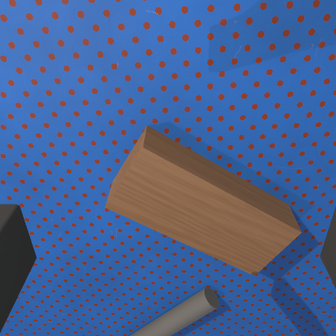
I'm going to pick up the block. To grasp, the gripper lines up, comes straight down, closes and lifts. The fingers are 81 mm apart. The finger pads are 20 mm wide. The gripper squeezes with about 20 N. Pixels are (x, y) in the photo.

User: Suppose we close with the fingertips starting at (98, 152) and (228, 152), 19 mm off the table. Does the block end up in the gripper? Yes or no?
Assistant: No
